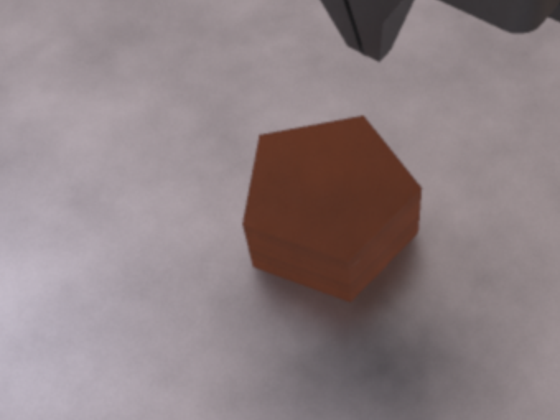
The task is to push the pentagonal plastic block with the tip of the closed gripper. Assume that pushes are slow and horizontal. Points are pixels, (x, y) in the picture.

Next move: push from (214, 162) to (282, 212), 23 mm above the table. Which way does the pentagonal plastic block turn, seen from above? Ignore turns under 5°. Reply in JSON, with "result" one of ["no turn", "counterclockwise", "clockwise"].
{"result": "counterclockwise"}
